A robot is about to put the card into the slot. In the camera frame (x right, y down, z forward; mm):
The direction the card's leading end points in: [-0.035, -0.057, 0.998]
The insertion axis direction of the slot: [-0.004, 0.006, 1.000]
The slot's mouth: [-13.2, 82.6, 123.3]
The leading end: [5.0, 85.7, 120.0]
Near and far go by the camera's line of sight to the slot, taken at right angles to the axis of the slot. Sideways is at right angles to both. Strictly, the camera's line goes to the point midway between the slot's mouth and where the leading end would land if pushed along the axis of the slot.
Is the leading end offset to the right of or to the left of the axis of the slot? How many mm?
18.3 mm right

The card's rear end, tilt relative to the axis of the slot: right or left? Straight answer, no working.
Right

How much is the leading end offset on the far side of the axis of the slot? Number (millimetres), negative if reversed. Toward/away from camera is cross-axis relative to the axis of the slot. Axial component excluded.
2.3

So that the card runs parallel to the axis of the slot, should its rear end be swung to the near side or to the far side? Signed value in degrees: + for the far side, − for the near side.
-4
